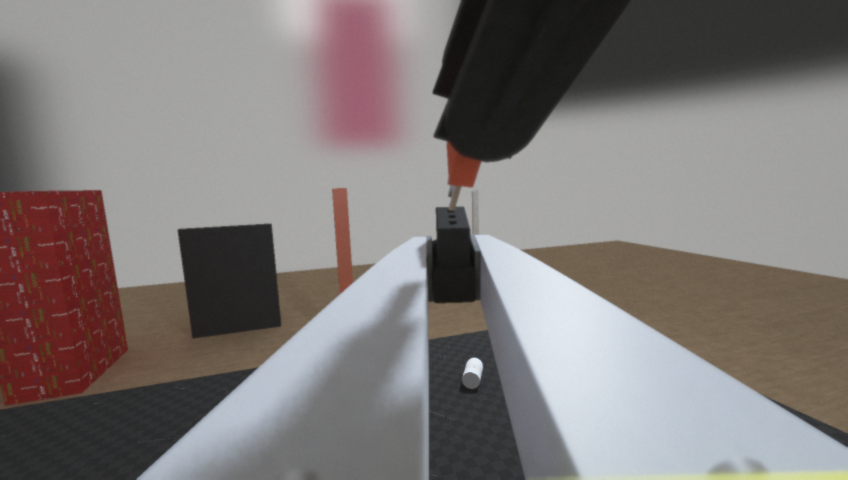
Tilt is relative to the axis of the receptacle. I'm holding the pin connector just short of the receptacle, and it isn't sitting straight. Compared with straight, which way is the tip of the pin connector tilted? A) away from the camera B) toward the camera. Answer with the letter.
A
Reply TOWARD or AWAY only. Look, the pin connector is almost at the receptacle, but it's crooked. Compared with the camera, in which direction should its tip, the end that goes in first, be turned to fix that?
TOWARD
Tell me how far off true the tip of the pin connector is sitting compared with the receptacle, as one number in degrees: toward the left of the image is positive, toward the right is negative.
12°
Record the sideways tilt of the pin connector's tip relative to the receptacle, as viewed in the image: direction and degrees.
Left, 12°
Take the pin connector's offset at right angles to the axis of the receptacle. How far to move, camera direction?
4.4 mm away from the camera.
